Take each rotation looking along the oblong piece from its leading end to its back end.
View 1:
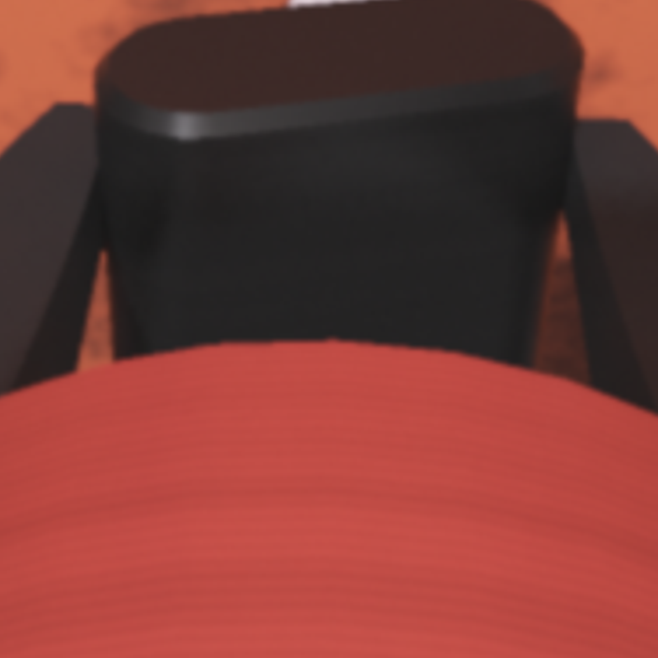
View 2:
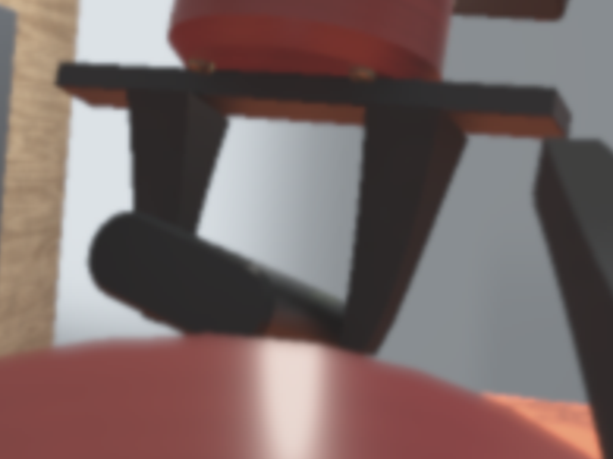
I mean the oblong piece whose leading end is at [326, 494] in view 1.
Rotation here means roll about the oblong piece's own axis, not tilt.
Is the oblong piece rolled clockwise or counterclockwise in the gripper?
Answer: clockwise
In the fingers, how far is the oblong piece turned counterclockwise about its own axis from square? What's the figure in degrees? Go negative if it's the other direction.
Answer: -16
